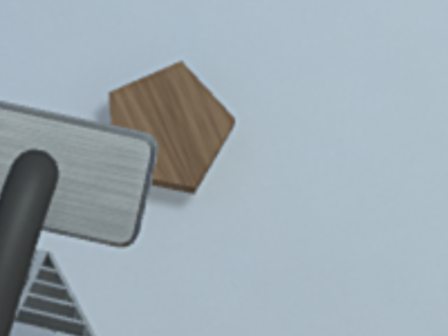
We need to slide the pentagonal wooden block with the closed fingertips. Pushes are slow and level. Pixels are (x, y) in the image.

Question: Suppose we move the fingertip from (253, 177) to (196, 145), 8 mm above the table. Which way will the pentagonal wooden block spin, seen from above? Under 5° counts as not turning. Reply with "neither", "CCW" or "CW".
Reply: neither
